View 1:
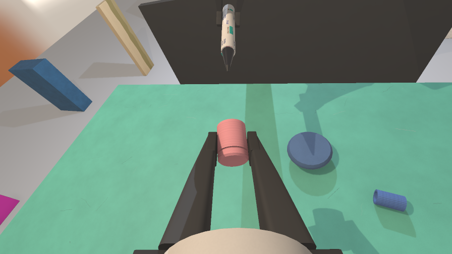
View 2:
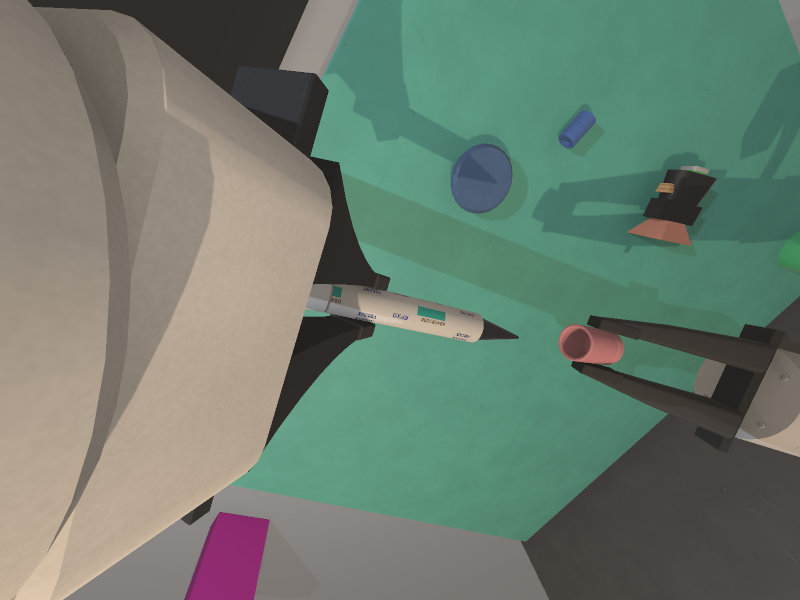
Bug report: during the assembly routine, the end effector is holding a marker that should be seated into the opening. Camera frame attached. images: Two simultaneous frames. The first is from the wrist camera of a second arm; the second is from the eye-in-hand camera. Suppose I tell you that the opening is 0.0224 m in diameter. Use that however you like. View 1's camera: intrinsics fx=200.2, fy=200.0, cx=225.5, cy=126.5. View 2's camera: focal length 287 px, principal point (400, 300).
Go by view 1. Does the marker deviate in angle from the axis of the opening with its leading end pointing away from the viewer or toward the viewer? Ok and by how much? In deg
0 degrees
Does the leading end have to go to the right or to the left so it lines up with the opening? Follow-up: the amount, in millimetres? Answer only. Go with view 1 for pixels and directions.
0.6 mm left
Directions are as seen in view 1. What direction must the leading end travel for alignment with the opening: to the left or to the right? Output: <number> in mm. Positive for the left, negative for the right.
0.6
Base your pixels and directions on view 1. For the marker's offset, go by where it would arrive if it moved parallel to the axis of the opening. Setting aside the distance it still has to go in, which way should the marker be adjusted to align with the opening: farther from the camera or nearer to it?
Farther
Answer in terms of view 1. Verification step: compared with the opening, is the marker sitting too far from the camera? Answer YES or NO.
NO
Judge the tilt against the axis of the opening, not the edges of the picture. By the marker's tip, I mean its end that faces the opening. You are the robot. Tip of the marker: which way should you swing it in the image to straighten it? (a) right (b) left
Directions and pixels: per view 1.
a
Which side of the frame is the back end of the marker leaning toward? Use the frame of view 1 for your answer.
Right
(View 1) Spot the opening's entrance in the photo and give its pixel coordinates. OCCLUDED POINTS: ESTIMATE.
(231, 126)
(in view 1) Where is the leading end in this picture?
(227, 71)
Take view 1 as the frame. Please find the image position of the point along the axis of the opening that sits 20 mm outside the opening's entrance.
(229, 110)
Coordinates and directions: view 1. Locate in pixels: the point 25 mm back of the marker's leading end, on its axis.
(228, 56)
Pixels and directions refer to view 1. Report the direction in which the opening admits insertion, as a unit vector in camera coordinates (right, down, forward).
[0.04, 0.83, -0.55]
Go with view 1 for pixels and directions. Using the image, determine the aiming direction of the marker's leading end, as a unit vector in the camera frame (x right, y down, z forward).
[-0.01, 0.83, -0.55]
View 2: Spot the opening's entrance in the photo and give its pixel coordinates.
(574, 342)
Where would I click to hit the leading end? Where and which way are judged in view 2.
(517, 337)
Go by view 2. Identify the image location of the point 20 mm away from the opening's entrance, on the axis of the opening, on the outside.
(554, 339)
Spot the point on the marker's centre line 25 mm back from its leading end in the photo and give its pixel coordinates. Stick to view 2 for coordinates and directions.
(485, 330)
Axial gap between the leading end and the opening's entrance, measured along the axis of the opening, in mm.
64.3 mm
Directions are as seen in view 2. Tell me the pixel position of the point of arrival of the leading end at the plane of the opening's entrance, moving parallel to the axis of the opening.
(588, 348)
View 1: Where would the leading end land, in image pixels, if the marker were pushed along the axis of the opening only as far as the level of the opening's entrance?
(231, 119)
